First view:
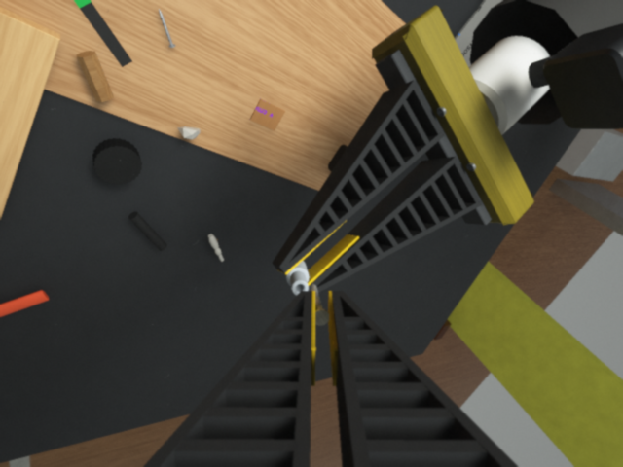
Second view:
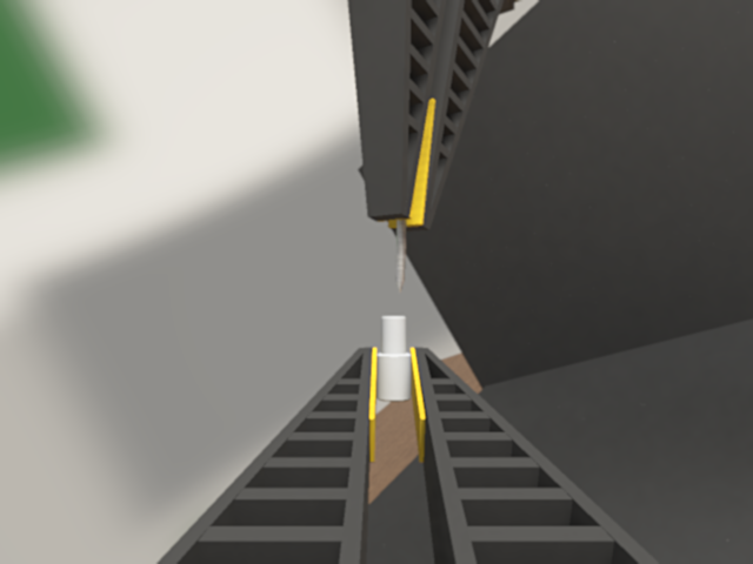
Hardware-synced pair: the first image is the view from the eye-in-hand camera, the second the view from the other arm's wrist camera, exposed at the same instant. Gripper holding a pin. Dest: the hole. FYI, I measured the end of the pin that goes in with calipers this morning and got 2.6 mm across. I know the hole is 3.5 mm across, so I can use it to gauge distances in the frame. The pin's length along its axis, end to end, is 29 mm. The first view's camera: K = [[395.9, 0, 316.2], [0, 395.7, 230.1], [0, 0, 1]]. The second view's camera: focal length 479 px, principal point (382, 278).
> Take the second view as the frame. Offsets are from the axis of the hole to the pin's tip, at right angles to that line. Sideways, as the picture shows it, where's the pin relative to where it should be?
Too far right

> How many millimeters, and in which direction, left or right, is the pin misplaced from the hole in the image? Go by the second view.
1.8 mm, right

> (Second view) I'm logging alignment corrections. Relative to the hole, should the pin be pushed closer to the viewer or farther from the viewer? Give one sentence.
It should be pushed farther from the viewer.

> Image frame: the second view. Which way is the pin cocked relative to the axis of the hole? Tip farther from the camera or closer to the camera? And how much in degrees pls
closer, 0.3°
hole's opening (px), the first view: (300, 288)
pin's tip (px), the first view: (312, 283)
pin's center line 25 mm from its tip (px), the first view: (319, 312)
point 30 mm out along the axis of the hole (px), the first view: (307, 324)
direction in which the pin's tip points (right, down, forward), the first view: [-0.11, -0.27, 0.96]
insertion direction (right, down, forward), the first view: [-0.13, -0.30, 0.95]
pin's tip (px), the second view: (399, 292)
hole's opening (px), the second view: (393, 316)
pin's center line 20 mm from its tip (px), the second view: (401, 223)
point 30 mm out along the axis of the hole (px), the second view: (393, 217)
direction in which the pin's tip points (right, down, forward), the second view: [-0.03, 0.99, -0.10]
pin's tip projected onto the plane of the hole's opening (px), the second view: (399, 316)
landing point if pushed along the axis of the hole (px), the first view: (310, 277)
